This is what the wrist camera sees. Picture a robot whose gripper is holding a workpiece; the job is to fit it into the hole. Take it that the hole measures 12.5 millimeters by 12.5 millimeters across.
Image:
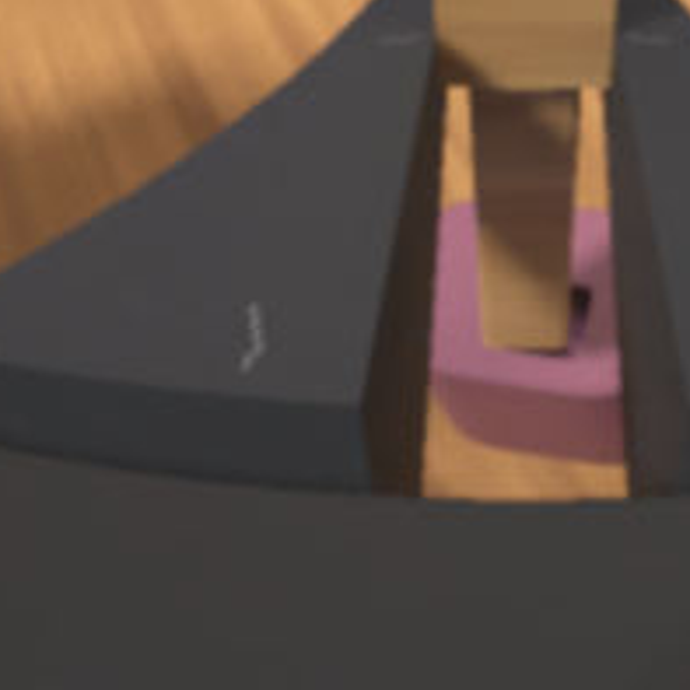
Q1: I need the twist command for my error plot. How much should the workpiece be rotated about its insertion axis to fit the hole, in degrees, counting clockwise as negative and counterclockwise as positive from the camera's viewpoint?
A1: -13.3°

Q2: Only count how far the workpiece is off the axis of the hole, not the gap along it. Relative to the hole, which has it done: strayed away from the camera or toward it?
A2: toward

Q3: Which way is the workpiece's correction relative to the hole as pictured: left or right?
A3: Right

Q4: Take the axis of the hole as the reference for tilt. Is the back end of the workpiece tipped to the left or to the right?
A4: right

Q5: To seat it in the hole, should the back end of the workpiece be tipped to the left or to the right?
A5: left

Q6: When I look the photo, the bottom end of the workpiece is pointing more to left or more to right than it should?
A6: left
